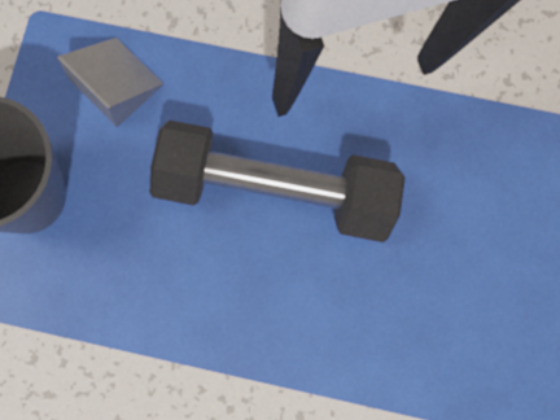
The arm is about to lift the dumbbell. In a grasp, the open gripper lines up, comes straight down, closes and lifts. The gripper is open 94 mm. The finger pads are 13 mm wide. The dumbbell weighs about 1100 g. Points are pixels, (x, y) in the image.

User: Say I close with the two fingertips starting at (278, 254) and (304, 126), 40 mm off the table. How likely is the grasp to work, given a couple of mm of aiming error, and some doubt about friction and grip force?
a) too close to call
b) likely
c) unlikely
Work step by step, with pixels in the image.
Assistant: Way in: clear.
Between the pads: nothing. They close 2 mm short of it.
Answer: c
